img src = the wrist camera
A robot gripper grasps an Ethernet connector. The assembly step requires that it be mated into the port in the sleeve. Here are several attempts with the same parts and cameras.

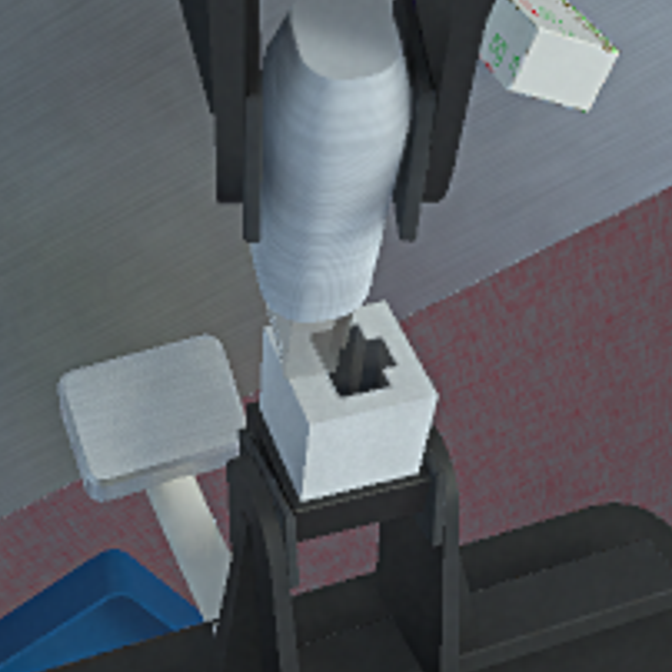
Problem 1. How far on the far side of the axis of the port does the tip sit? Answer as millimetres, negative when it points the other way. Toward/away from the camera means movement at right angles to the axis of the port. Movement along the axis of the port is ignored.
-3.4

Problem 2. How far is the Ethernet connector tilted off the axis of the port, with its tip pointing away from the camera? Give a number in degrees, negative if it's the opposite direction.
15

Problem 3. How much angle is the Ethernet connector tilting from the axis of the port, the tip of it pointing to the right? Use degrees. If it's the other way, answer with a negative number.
-2
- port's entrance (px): (349, 360)

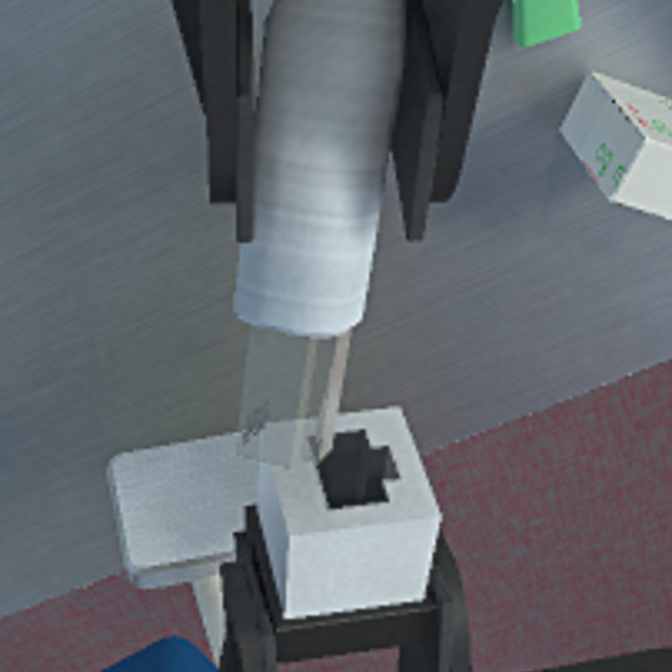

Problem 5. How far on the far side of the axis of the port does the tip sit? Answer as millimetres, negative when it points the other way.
-1.8

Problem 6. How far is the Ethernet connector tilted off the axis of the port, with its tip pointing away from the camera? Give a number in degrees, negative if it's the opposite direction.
-24

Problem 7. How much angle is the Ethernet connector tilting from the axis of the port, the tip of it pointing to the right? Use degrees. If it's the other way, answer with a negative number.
-4
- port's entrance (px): (347, 468)

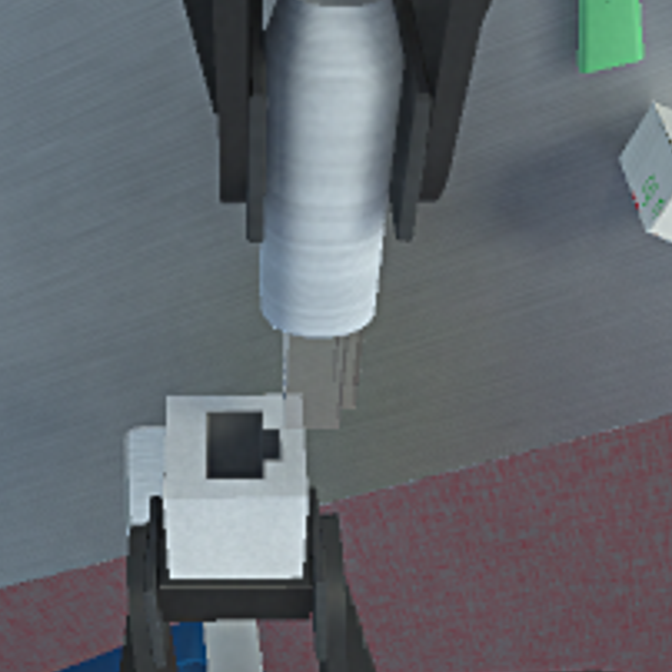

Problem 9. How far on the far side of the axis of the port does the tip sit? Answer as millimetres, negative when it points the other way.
1.6

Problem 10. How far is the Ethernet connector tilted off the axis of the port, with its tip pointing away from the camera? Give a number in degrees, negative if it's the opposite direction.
0

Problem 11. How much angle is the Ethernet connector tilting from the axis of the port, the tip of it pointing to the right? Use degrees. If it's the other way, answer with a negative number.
0
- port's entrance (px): (234, 444)

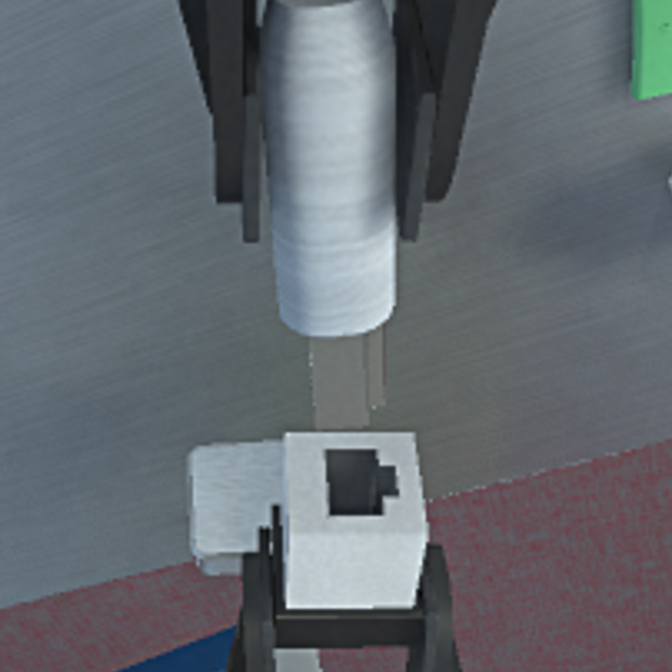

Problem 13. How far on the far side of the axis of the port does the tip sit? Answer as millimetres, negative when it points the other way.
0.2

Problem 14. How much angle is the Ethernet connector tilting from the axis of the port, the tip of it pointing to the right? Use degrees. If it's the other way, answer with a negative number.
6
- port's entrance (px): (353, 481)

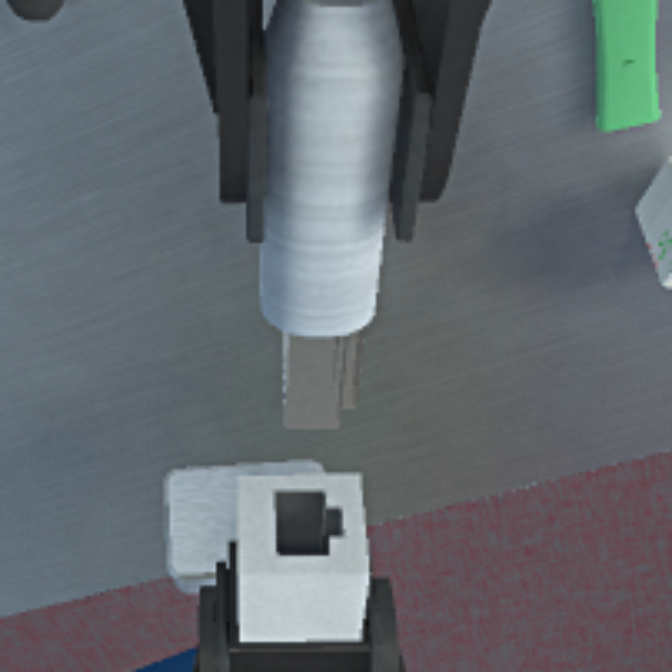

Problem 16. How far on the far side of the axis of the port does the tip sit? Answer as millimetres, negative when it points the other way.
0.0

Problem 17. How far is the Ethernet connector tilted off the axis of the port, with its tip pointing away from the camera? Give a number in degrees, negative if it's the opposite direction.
0

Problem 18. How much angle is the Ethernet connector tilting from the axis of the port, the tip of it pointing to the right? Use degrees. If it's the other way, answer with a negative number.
0
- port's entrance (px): (301, 522)

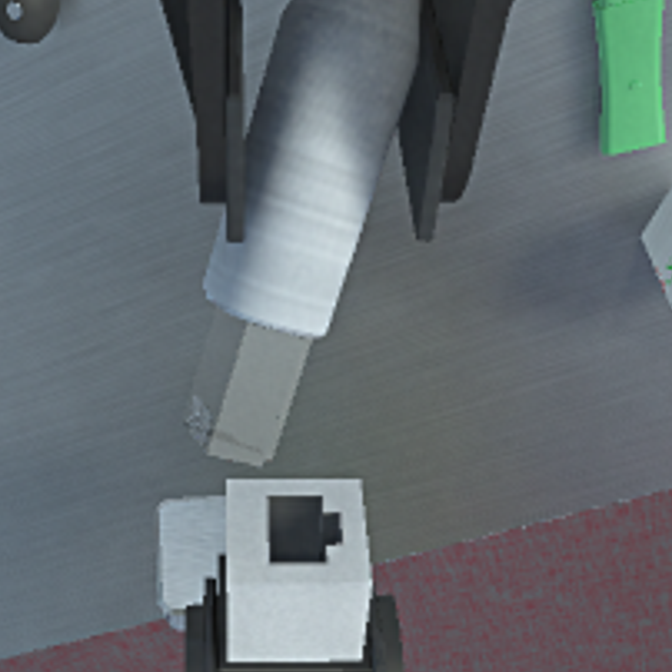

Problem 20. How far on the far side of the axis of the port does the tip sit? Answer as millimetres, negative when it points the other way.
-4.9

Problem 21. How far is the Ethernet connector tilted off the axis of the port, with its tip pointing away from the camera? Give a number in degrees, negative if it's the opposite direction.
-27

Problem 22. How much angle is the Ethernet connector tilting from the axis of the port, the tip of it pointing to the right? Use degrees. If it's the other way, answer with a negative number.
-17
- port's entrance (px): (296, 529)

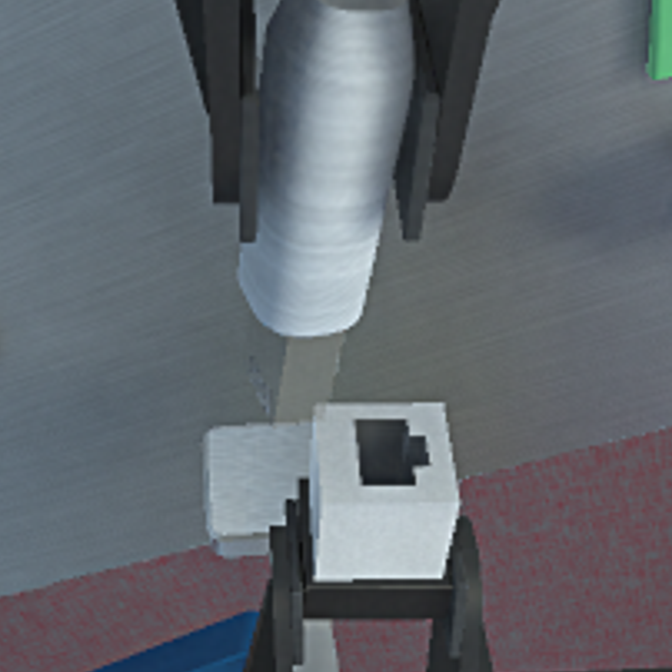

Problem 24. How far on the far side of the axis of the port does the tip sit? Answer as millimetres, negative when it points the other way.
-3.5

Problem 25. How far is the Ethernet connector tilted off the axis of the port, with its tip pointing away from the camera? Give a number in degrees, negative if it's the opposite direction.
0

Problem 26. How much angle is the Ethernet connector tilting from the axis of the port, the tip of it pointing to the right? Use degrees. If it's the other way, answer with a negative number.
-6
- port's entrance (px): (384, 451)
